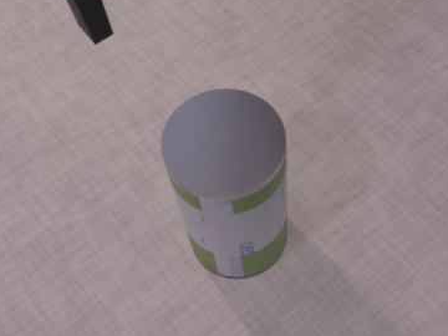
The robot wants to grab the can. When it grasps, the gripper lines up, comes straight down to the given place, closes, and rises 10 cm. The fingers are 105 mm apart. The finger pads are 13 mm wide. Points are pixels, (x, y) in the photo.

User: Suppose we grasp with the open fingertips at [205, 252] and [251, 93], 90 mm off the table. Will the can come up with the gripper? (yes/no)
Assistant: yes
